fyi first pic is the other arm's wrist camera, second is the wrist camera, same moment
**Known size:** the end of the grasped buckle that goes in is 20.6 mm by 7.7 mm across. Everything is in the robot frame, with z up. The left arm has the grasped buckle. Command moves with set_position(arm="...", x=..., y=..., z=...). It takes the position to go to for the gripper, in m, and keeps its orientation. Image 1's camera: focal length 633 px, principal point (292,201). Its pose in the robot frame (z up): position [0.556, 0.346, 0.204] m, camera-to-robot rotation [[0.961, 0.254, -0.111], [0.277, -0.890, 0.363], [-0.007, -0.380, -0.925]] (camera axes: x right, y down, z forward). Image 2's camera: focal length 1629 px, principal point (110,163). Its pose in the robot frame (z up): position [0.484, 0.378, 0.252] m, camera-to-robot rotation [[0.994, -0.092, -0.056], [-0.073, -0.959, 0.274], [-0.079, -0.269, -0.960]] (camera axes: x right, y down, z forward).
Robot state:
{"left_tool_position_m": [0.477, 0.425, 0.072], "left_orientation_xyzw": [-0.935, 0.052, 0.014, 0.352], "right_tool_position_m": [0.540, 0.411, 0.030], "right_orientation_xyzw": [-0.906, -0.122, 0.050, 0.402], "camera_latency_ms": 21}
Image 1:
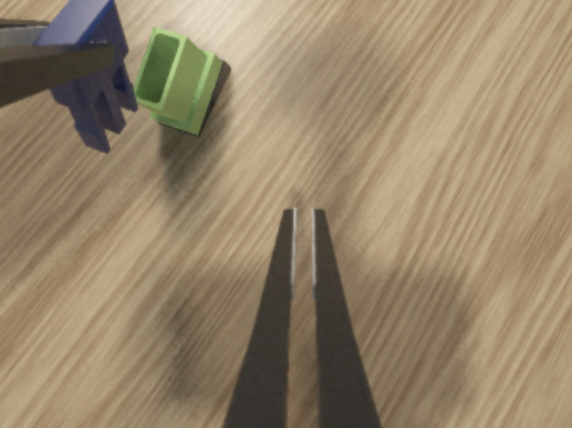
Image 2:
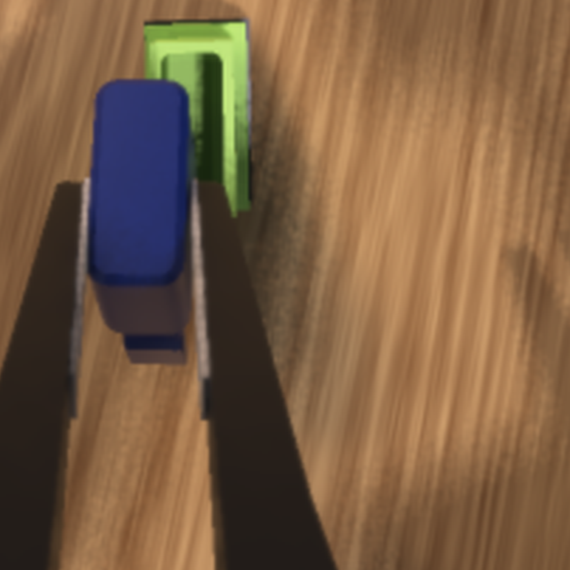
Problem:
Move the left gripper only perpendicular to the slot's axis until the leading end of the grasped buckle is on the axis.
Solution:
set_position(arm="left", x=0.483, y=0.445, z=0.080)

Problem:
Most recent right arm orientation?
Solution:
[-0.906, -0.122, 0.050, 0.402]

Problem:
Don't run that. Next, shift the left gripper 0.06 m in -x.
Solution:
set_position(arm="left", x=0.417, y=0.425, z=0.072)
